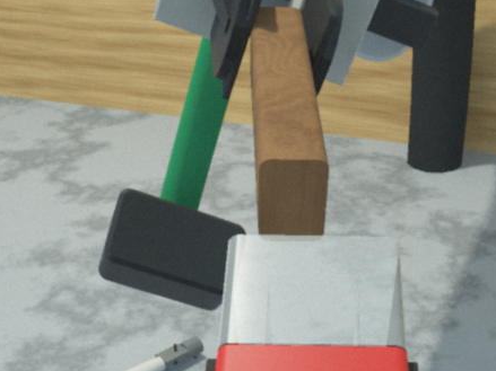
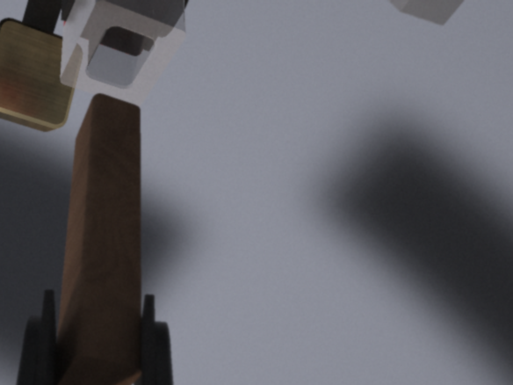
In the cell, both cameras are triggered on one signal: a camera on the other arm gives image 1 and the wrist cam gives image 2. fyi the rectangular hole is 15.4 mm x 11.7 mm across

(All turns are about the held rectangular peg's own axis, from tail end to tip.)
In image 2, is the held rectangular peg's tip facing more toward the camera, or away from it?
Away

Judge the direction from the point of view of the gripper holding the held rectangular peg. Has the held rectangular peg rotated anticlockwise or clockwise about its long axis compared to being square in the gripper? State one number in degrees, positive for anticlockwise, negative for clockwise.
-18
